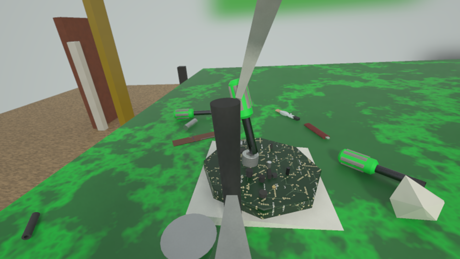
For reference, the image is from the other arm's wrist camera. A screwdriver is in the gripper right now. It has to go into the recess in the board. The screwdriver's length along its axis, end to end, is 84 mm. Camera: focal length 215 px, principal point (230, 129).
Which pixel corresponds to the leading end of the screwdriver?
(254, 153)
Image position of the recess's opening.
(250, 153)
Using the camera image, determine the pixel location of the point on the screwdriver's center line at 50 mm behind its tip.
(243, 111)
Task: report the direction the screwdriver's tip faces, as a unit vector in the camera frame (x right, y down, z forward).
[0.25, 0.93, 0.27]
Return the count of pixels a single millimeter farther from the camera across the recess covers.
0.5
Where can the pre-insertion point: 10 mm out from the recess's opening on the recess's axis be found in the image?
(251, 146)
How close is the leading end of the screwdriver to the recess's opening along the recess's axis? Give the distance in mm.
3 mm
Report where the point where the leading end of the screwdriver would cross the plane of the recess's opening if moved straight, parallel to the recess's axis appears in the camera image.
(253, 155)
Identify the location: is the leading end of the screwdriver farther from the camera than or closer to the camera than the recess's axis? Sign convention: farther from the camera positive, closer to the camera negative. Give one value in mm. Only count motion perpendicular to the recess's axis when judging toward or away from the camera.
-3
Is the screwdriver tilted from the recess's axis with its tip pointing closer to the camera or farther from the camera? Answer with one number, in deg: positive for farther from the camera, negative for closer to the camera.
-8
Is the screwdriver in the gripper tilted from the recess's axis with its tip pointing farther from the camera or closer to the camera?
closer
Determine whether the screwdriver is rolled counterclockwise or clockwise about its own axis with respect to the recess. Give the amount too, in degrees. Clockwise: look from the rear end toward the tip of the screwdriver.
Can't tell exactly from this view: somewhere between 24 deg clockwise and 31 deg counterclockwise. A closer look or another angle would help.
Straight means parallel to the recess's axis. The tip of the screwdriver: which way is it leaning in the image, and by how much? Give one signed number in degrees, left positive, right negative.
-17°
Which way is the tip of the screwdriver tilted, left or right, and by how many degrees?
Right, 17 degrees
